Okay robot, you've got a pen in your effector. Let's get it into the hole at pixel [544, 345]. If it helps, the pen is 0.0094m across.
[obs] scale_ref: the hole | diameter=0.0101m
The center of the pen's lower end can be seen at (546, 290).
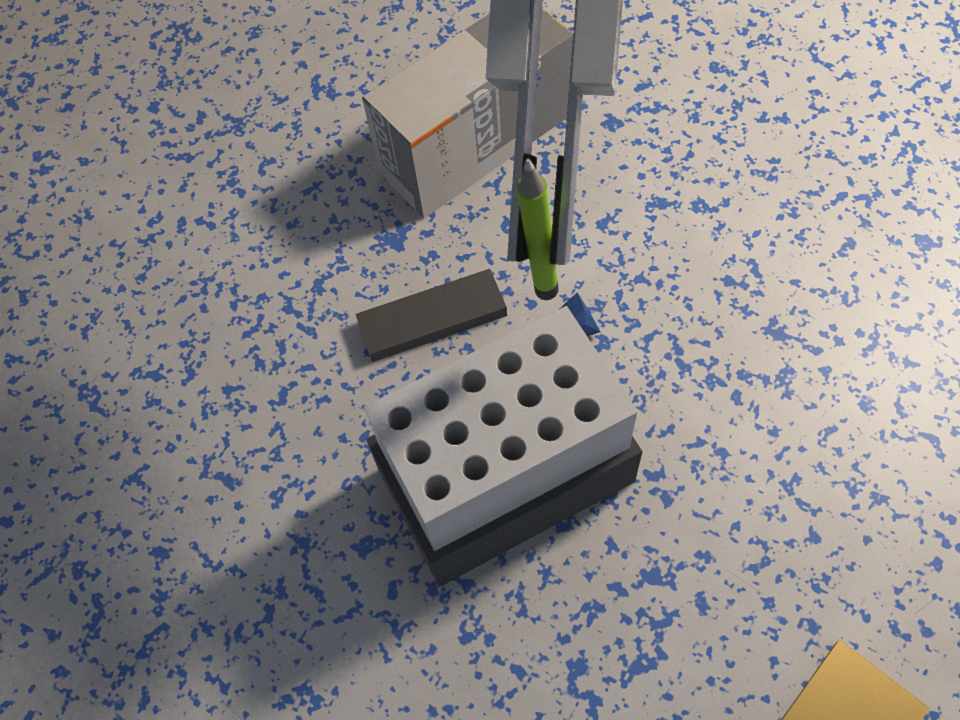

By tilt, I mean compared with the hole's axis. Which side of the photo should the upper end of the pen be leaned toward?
The right.
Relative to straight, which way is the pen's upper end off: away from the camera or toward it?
Its upper end is off toward the camera.
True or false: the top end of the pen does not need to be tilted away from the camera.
False
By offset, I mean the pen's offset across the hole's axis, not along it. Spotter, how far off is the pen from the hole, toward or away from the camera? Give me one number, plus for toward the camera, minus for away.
-6.4 mm
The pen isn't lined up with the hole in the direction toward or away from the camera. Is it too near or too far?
Too far
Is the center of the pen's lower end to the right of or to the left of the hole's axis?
Right
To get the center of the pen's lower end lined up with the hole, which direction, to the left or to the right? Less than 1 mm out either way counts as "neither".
neither
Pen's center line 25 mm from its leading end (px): (543, 264)
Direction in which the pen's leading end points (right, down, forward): [0.12, 0.31, 0.94]
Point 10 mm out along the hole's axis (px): (544, 333)
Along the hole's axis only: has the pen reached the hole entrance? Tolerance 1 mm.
No
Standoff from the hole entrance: 34.4 mm
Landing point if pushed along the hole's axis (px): (546, 331)
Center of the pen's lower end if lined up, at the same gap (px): (544, 304)
